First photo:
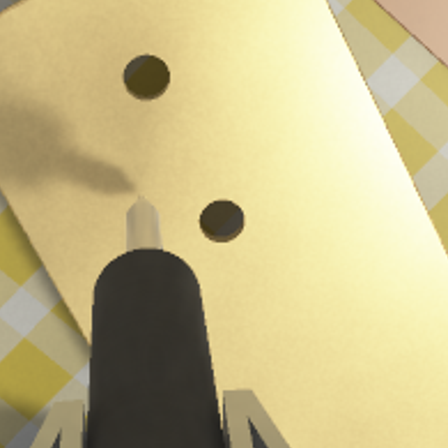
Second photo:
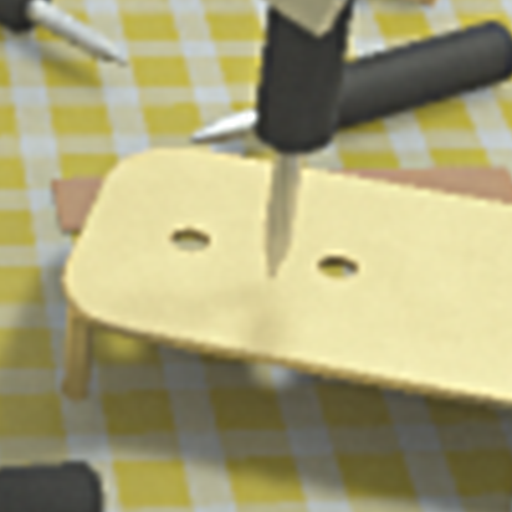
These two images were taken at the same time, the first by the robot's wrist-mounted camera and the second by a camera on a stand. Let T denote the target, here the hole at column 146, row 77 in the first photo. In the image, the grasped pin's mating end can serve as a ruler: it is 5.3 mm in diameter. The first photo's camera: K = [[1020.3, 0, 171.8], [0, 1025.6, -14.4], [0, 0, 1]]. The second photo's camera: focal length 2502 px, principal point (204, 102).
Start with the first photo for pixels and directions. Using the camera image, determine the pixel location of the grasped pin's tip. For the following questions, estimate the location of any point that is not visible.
(141, 197)
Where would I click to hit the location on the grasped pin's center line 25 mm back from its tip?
(145, 274)
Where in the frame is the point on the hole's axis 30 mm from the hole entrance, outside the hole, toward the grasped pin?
(151, 143)
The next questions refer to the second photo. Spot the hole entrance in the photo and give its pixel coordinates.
(190, 240)
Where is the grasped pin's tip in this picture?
(272, 278)
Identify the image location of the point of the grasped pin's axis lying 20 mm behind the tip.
(285, 184)
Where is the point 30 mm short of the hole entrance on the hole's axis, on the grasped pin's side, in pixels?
(202, 99)
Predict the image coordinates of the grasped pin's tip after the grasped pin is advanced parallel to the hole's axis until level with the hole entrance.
(271, 286)
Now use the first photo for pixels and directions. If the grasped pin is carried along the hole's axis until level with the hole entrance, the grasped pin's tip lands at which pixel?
(141, 192)
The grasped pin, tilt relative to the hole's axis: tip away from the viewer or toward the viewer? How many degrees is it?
Toward, 1°
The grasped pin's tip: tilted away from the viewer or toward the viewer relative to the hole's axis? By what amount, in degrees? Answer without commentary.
Toward, 1°
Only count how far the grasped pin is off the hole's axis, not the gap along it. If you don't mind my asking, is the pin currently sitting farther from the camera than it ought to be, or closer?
farther
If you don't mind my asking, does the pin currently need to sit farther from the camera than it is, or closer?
closer
